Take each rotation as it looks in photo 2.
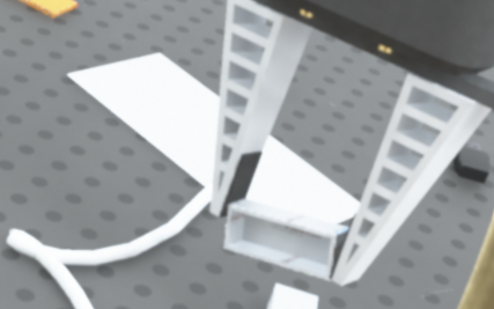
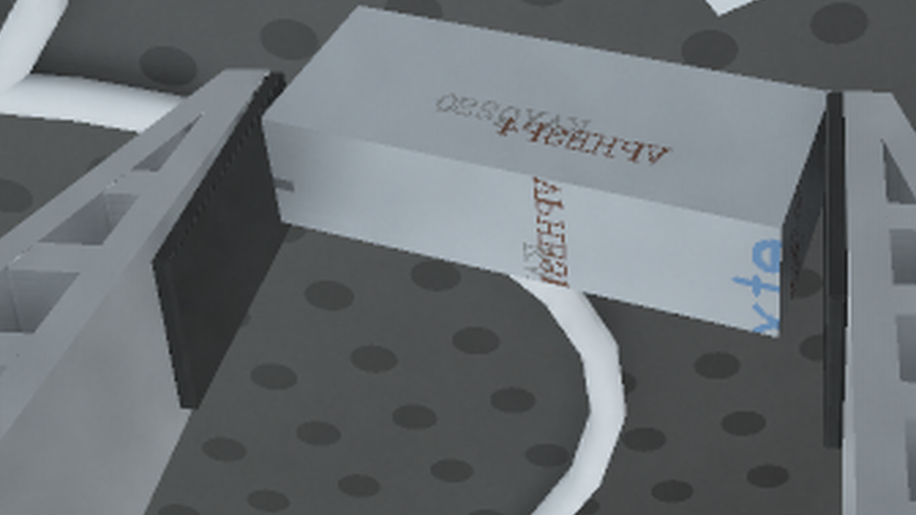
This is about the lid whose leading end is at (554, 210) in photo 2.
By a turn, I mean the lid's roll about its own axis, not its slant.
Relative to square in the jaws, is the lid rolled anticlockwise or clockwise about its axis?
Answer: clockwise

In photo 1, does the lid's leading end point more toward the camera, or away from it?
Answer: toward
